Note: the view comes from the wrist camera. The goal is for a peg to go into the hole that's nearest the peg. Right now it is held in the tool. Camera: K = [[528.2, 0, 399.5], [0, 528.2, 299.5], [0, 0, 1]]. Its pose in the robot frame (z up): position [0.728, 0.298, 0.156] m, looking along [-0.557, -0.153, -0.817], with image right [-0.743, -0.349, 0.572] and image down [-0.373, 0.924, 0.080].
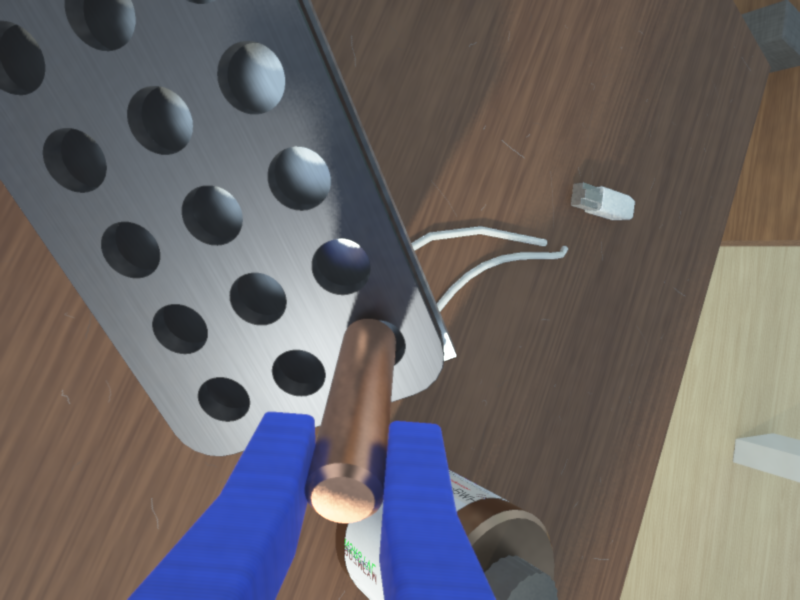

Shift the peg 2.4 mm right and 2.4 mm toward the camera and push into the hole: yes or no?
No. That move goes the wrong way. Tilt the peg's rear end 3 degrees toward the camera, pivoting on its leading end. Move the peg 2.4 mm right and 2.4 mm away from the camera. Then guide it straight in.

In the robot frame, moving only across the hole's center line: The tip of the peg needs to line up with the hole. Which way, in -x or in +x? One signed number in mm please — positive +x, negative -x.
-3.0

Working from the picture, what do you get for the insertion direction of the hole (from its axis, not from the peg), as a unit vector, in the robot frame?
[-0.39, -0.51, -0.77]

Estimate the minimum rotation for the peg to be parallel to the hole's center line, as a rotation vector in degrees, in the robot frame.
[2, 1, -2]

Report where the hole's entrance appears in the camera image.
(377, 345)

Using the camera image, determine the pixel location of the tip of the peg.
(369, 339)

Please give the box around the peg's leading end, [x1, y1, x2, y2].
[349, 321, 390, 356]

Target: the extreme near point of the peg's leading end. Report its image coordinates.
(372, 321)

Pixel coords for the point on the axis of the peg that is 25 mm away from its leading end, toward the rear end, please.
(360, 397)

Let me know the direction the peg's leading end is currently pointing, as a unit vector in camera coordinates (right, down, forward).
[0.03, -0.44, 0.90]

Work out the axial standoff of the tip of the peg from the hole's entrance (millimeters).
1.7

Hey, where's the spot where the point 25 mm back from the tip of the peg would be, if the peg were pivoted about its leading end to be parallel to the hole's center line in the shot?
(360, 391)

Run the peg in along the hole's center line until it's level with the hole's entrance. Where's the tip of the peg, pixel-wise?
(370, 336)
